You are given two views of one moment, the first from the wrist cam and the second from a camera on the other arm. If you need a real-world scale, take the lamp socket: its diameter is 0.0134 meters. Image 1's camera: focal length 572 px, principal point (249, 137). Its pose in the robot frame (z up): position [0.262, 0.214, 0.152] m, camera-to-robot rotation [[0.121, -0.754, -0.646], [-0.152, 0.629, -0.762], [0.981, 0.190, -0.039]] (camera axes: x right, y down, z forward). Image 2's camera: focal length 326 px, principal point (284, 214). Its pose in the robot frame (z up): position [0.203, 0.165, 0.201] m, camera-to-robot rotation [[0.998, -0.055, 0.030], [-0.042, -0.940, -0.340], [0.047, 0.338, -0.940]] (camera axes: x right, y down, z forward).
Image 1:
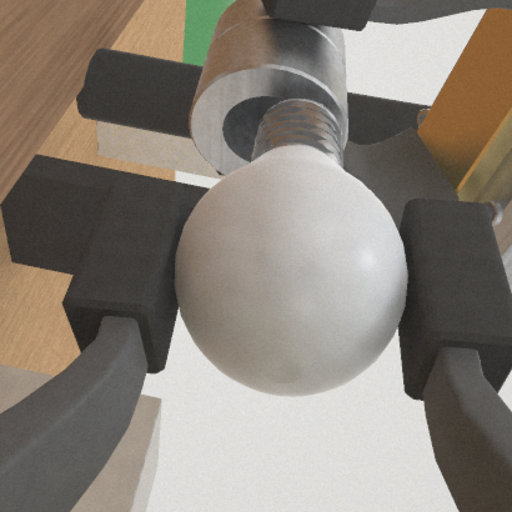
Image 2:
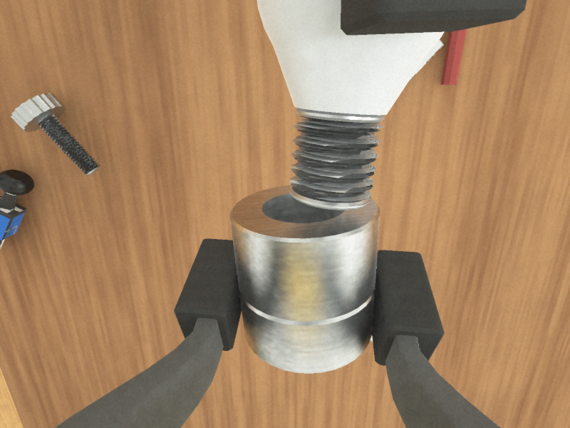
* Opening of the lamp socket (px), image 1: (267, 133)
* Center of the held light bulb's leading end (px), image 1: (299, 133)
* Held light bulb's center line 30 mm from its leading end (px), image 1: (287, 300)
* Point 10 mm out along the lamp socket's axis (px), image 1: (261, 180)
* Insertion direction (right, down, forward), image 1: [0.10, -0.65, 0.76]
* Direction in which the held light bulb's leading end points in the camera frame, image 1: [0.11, -0.55, 0.83]
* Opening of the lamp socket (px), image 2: (303, 205)
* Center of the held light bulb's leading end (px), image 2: (329, 196)
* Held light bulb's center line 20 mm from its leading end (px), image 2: (348, 42)
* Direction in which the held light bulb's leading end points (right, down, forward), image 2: [-0.07, 0.93, 0.36]
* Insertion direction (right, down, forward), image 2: [0.05, 0.92, 0.39]
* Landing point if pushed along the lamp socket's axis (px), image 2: (328, 214)
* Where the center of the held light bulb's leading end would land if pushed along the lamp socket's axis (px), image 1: (300, 120)
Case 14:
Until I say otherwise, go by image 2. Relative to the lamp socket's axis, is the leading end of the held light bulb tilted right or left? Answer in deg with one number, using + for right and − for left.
-7
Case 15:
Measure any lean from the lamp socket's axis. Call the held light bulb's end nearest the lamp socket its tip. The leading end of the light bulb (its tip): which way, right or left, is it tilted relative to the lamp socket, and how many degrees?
Left, 7°
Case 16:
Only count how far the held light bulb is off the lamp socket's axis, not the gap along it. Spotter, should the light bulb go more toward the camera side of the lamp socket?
No
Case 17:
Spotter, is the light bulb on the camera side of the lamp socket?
Yes
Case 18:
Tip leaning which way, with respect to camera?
Toward the camera.
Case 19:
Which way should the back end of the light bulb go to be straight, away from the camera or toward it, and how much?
Toward the camera, 2 degrees.
